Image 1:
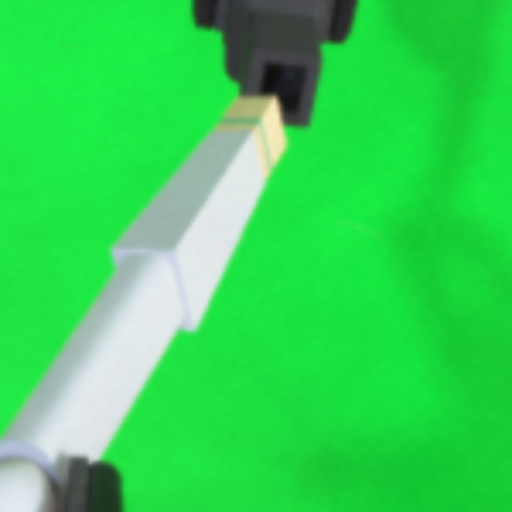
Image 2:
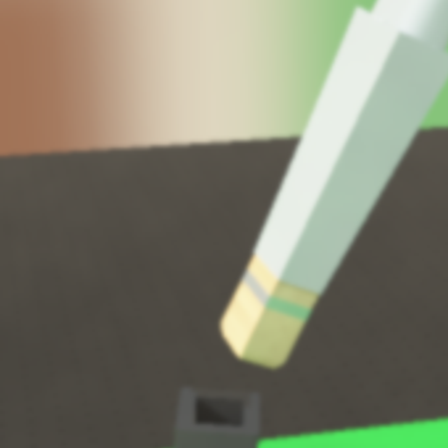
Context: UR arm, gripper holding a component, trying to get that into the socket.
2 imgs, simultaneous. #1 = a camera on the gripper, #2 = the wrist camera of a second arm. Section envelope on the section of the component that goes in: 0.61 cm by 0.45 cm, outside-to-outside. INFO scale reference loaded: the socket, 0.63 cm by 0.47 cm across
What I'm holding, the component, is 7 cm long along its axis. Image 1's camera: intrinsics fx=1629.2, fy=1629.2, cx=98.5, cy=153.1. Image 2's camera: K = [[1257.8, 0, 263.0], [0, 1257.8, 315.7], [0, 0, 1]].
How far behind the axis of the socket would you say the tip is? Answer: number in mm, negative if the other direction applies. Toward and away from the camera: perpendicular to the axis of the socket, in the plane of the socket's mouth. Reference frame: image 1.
-0.4
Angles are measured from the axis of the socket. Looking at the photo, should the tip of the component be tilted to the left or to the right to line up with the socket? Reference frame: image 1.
To the left.
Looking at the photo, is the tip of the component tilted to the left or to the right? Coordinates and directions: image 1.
To the right.
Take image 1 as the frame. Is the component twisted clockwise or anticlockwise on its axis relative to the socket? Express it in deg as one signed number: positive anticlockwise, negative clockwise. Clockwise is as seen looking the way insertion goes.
+21
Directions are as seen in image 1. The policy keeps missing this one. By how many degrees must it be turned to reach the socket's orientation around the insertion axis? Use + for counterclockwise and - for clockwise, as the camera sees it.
-21°
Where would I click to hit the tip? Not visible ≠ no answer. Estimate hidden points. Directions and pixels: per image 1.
(263, 117)
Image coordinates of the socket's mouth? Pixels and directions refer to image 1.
(281, 89)
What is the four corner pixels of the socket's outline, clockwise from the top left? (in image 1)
(265, 62), (307, 67), (297, 115), (256, 110)
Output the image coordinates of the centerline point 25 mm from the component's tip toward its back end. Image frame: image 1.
(183, 243)
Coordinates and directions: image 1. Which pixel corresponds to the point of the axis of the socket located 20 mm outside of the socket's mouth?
(294, 186)
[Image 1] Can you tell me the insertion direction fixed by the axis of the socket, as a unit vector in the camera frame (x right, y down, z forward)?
[0.03, -0.53, 0.85]
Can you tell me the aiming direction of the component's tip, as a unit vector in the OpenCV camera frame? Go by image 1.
[0.39, -0.51, 0.77]
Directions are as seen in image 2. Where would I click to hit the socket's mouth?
(219, 410)
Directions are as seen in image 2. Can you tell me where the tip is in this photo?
(248, 350)
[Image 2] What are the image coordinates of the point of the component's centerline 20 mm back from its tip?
(341, 163)
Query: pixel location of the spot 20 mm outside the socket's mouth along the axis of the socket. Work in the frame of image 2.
(233, 212)
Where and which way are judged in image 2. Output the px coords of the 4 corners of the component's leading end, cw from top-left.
(223, 333), (256, 344), (273, 367), (240, 357)
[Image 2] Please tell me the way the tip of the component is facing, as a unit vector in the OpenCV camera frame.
[-0.43, 0.86, 0.27]
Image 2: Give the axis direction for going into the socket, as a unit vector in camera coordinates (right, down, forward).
[-0.08, 0.93, 0.36]
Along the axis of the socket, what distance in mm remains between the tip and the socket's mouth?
6.4 mm
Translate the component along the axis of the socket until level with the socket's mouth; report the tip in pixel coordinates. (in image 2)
(243, 411)
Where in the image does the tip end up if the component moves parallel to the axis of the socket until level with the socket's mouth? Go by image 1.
(260, 88)
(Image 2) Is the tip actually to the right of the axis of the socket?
Yes
